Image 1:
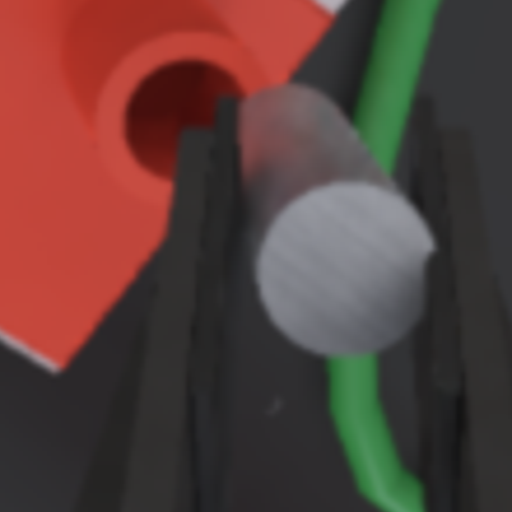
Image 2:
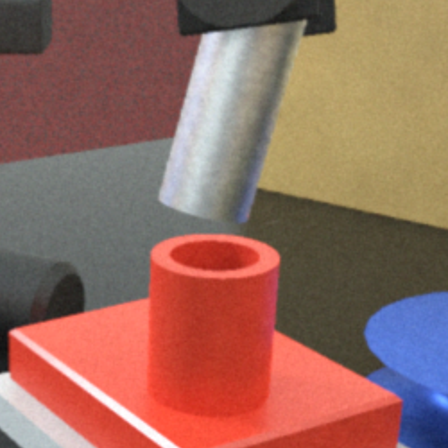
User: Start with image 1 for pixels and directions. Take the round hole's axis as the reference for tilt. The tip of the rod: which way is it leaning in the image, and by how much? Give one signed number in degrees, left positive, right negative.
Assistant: -10°
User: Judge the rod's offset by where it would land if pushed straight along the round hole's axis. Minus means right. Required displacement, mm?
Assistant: 7.3 mm
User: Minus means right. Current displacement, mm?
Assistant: -7.3 mm
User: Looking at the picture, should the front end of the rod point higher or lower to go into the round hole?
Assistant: higher
